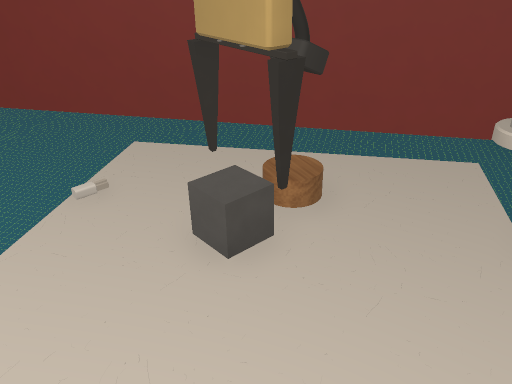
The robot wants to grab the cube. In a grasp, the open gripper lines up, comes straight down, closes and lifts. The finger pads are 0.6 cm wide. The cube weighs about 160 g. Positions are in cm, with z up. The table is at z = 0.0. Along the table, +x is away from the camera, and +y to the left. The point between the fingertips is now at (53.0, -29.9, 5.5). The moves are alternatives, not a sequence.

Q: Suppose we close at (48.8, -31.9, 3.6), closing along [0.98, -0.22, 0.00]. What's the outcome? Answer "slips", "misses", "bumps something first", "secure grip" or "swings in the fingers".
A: slips

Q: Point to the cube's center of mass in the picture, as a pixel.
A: (231, 209)

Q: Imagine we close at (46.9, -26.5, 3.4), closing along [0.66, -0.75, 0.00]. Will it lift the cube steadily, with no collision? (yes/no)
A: no

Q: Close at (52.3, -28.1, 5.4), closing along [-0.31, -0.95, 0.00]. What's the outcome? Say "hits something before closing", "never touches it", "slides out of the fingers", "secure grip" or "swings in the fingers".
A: slides out of the fingers

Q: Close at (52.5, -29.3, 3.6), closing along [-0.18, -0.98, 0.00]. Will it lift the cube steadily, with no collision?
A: No

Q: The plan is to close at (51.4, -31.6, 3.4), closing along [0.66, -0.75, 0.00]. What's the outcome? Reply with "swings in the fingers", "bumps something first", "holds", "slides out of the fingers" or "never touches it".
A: bumps something first

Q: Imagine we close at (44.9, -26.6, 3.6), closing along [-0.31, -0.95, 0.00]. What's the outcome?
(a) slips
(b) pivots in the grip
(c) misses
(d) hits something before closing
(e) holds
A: c
